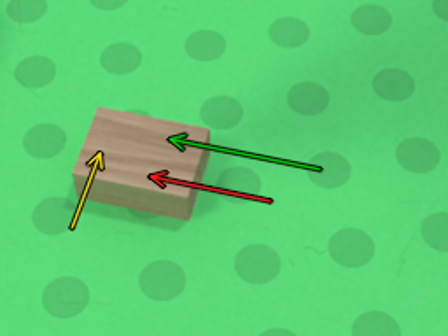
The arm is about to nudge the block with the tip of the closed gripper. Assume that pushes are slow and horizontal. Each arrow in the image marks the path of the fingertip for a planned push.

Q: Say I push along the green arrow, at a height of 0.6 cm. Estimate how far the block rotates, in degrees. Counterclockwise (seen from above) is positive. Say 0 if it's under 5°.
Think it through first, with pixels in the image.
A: The push goes from (320, 169) to (170, 139).
In the image, it goes mostly left.
The center of mass is at (143, 163).
The push's line passes above the center of mass.
Pushing left, above the center of mass, turns it counterclockwise.
Answer: 22
